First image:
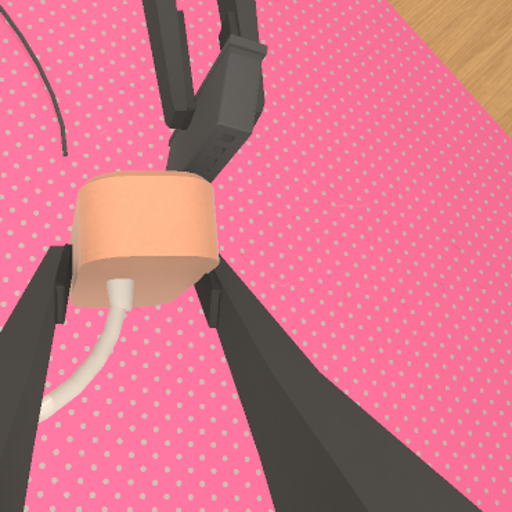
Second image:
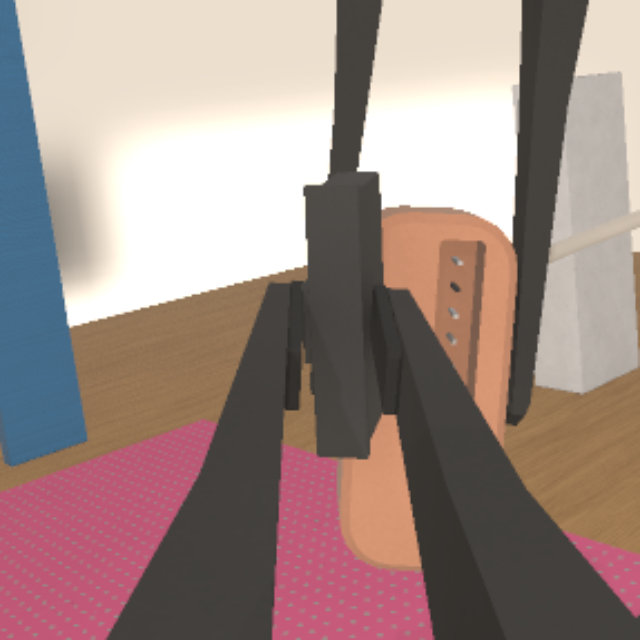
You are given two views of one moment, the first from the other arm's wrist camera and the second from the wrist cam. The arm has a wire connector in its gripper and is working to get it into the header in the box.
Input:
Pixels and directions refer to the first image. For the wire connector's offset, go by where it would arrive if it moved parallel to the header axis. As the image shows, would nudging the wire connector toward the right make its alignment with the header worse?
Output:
Yes
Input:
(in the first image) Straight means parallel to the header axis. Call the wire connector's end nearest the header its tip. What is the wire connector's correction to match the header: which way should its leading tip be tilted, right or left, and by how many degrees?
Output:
Right, 13 degrees
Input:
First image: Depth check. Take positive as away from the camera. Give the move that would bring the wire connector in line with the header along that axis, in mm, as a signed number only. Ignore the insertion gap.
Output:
+7
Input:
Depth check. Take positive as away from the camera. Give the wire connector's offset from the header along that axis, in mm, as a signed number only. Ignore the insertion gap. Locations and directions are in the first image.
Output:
-7
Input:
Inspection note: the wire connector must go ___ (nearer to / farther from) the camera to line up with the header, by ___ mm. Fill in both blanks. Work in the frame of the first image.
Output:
Farther from, 7 mm
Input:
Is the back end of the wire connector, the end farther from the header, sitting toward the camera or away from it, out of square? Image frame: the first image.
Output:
Away from it
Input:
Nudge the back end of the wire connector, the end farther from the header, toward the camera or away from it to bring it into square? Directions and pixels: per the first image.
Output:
Toward the camera
